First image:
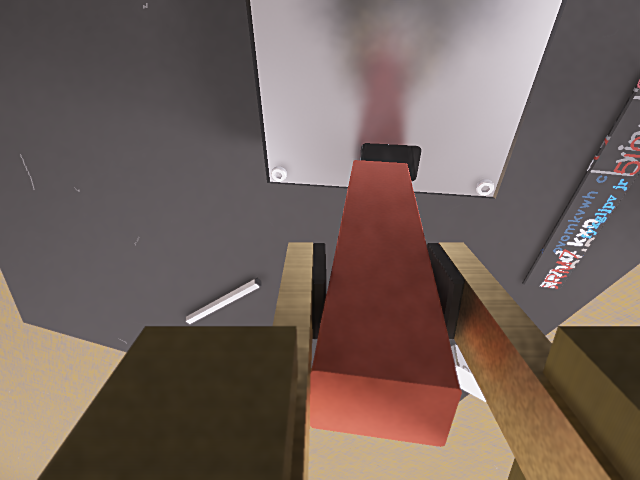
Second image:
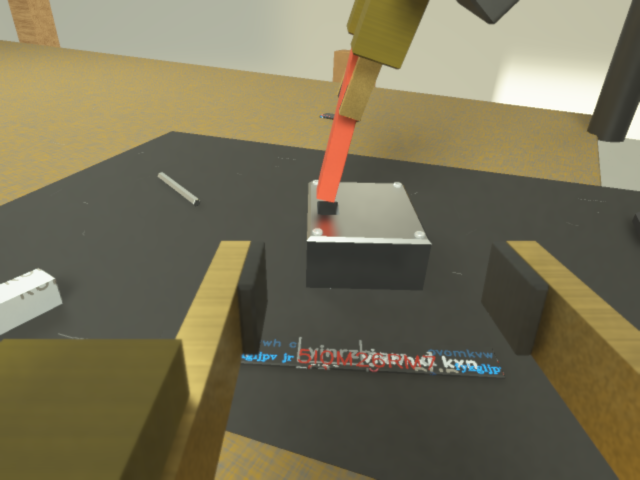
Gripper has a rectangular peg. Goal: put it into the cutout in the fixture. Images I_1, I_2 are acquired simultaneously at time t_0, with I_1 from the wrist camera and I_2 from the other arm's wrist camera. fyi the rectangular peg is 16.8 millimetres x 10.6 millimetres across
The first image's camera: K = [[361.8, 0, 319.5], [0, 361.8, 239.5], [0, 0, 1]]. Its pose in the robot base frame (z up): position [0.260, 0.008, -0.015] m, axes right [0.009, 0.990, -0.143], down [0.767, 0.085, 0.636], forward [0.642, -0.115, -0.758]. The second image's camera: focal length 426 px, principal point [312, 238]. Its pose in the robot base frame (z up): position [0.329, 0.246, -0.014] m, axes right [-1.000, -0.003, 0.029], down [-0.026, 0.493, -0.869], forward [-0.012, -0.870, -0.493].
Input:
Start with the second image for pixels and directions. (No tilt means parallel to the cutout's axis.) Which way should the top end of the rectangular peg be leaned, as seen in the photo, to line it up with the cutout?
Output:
Left

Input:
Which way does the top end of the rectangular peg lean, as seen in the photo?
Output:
Right

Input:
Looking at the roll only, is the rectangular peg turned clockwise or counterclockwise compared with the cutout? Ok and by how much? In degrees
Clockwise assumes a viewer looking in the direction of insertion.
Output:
0.3° clockwise

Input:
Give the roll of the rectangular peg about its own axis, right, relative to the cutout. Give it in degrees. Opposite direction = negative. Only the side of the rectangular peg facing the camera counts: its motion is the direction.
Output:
-0.3

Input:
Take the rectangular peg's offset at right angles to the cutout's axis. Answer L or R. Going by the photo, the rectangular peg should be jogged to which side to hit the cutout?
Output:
R

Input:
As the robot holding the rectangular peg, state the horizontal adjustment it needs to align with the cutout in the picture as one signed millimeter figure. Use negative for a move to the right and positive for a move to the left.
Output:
-1.9 mm

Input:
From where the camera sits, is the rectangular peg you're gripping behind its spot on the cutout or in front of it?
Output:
Behind

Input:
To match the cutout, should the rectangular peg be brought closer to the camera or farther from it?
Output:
Closer

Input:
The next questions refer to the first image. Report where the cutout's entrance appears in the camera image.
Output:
[389, 162]

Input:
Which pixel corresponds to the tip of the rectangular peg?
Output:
[378, 178]

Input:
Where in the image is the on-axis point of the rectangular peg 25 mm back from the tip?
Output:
[378, 210]

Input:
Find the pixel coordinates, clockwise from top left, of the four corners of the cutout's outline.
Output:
[361, 142], [422, 146], [415, 181], [358, 178]

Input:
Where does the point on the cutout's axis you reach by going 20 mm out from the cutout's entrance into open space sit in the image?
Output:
[389, 196]

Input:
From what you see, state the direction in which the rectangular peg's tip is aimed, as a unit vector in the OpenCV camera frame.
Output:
[0.14, -0.48, 0.87]

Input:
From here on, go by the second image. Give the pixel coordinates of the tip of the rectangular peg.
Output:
[325, 194]

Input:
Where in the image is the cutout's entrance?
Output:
[327, 207]

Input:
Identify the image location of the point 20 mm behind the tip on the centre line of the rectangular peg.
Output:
[333, 163]

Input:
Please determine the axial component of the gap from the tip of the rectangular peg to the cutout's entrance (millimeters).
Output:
7.1

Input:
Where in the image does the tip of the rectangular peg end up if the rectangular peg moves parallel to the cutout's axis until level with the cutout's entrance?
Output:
[324, 205]

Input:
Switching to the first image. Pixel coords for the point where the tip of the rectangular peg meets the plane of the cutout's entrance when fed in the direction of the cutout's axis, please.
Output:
[378, 167]

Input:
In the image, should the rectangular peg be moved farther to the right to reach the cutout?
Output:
Yes

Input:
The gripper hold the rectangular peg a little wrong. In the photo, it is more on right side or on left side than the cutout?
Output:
Left side
